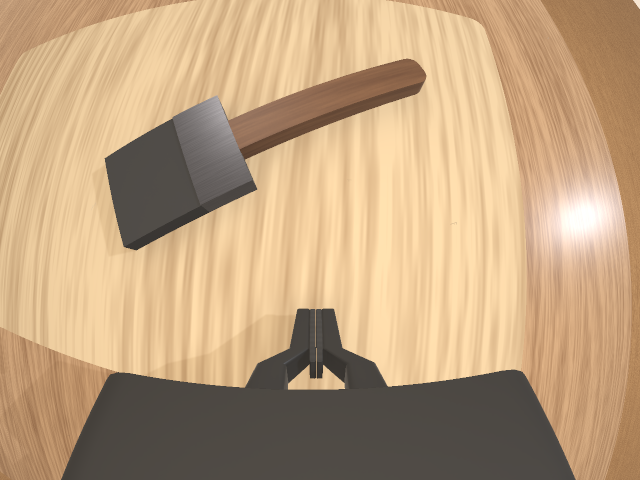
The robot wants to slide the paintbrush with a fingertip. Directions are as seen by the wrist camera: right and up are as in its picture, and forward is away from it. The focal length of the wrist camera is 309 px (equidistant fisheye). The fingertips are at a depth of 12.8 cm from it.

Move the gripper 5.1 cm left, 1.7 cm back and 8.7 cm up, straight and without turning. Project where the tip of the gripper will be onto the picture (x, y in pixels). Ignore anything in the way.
(191, 109)

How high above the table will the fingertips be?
3.8 cm

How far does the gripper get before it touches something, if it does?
All the way
